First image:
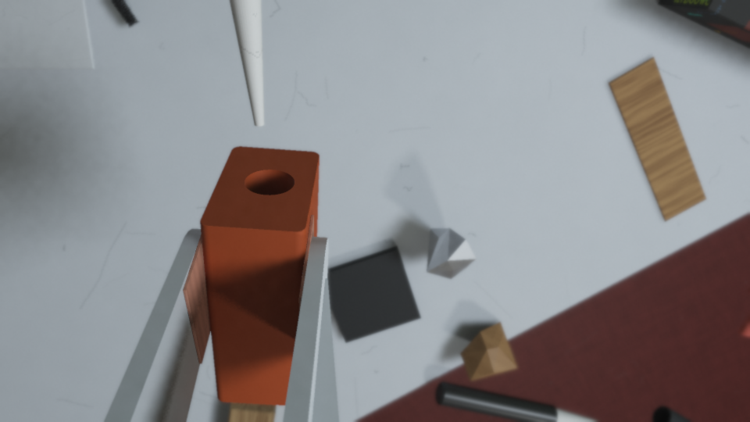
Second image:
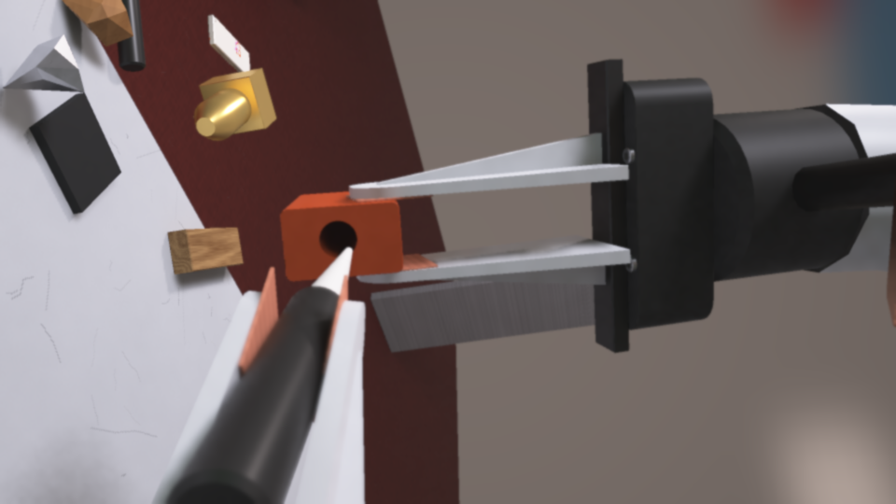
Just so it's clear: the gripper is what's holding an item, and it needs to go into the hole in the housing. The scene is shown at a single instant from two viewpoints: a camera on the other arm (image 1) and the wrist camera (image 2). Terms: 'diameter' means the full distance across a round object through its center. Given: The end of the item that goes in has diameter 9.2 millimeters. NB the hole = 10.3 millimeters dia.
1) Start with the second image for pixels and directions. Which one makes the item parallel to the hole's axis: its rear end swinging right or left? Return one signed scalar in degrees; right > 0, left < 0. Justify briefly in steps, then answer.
Tip at (348, 251)
50 mm back along its center line: (315, 319)
If it were straight, that would be at (341, 292)
The difference has a component of 27.1 px left
At about 5.39 px/mm, that's 27.1 / 5.39 = 5.0 mm
Its rear end leans asin(5.0 / 50) = 6° that way, so its tip points right
So: +6
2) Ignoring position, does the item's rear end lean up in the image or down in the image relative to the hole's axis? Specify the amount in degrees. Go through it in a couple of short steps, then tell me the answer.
Tip at (348, 251)
50 mm back along its center line: (315, 319)
If it were straight, that would be at (341, 292)
The difference has a component of 27.1 px down in the image
At about 5.2 px/mm, that's 27.1 / 5.2 = 5.2 mm
Its rear end leans asin(5.2 / 50) = 6° that way, so its tip points up in the image
So: down, 6°
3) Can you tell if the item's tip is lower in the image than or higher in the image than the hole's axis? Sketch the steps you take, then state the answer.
Tip at (348, 251), hole at (338, 239)
Gap along the axis ≈ 14.4 mm
Pushed straight in, it lands at (349, 243)
Its miss has a component of 3.7 px down in the image
Scale that way ≈ 3.62 px/mm
Offset = 3.7 / 3.62 = 1.0 mm
So: lower
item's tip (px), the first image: (259, 124)
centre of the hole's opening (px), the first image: (269, 182)
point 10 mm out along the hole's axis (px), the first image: (268, 138)
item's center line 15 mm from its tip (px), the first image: (250, 45)
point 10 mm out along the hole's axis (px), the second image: (336, 244)
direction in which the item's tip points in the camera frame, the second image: [-0.01, -0.26, 0.97]
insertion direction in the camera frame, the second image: [-0.11, -0.16, 0.98]
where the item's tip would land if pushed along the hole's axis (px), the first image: (261, 189)
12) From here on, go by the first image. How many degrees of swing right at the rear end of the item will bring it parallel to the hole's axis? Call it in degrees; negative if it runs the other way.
+4
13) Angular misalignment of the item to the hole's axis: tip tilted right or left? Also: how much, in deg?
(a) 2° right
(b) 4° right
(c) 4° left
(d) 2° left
b
